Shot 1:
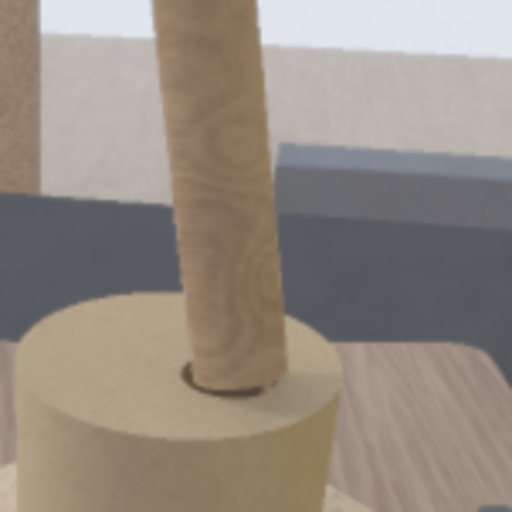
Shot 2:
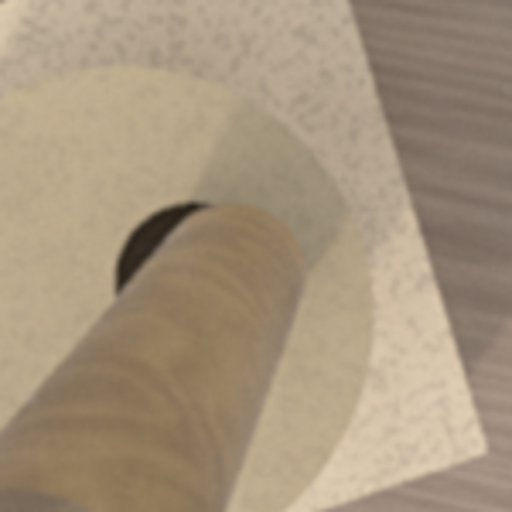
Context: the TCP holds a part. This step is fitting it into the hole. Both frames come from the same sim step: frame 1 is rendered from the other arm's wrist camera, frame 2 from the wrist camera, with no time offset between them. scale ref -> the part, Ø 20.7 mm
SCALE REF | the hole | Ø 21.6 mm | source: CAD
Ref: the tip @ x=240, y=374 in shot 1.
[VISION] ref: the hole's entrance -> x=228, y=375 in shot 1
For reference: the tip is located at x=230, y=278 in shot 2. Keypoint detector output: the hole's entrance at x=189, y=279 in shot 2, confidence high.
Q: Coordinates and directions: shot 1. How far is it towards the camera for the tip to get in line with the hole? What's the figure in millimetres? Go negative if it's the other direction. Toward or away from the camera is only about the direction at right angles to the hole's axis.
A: -4.9
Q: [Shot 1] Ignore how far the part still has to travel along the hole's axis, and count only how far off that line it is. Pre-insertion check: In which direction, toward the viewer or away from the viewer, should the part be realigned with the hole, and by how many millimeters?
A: Away from the viewer, 4.9 mm
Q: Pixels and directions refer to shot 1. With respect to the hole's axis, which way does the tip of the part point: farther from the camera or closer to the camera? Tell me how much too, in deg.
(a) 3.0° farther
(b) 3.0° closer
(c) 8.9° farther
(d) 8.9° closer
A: d
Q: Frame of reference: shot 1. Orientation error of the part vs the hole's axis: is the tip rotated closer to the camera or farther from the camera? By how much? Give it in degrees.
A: closer, 8.9°
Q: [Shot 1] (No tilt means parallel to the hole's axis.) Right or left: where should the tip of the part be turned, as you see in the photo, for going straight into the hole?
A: left
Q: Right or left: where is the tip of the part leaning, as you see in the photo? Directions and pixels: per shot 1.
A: right
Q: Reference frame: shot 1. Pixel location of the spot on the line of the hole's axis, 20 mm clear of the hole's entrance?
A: x=236, y=292
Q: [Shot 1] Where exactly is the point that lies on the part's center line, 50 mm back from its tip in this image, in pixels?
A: x=217, y=139
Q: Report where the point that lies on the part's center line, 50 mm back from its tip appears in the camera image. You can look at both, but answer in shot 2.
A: x=165, y=388
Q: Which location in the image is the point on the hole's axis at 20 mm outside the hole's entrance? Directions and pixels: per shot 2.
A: x=197, y=298
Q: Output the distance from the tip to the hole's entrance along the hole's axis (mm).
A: 3.1 mm
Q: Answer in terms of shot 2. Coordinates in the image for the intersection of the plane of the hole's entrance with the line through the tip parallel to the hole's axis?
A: x=228, y=275
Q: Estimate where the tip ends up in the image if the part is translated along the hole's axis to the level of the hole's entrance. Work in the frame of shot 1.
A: x=239, y=386
